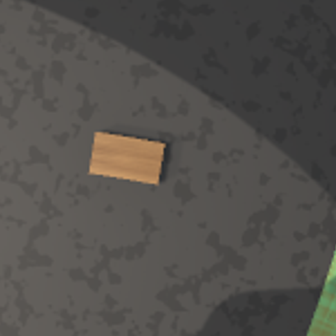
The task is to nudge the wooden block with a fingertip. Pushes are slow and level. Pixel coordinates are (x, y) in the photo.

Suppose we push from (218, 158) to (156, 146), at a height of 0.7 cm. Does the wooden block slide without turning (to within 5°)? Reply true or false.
false
